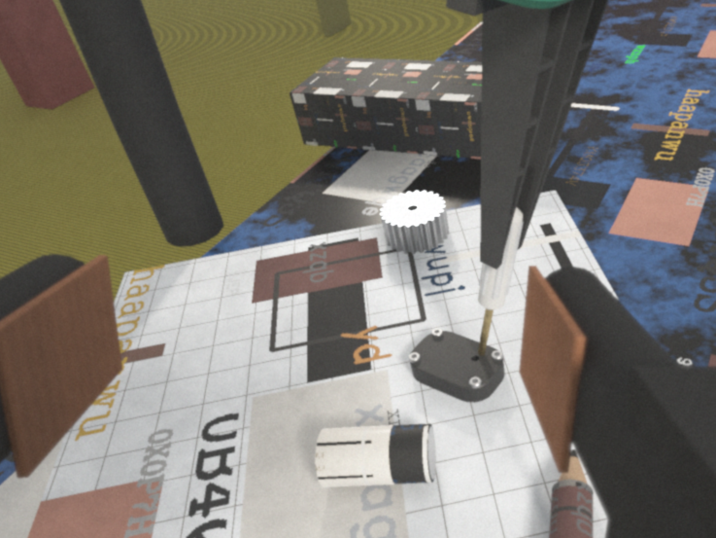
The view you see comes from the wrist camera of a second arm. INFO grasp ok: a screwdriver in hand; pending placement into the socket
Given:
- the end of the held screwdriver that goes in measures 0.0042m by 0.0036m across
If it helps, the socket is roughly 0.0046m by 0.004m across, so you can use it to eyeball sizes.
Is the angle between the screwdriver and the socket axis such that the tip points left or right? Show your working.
Tip at (481, 353)
50 mm back along its center line: (495, 277)
If it were straight, that would be at (471, 278)
The difference has a component of 23.8 px right
At about 2.11 px/mm, that's 23.8 / 2.11 = 11.3 mm
Its top leans asin(11.3 / 50) = 13° that way, so its tip points left
Answer: left
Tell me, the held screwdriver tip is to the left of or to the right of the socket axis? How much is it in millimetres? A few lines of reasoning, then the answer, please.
Tip at (481, 353), socket at (475, 358)
Gap along the axis ≈ 0.5 mm
Pushed straight in, it lands at (481, 354)
Its miss has a component of 6.6 px right
Scale that way ≈ 1.92 px/mm
Offset = 6.6 / 1.92 = 3.4 mm
Answer: 3.4 mm right
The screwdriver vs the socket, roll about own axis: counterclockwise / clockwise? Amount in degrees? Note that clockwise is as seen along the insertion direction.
Can't tell exactly from this view: probably between 22 degrees clockwise and 19 degrees counterclockwise. A closer look or another angle would help.
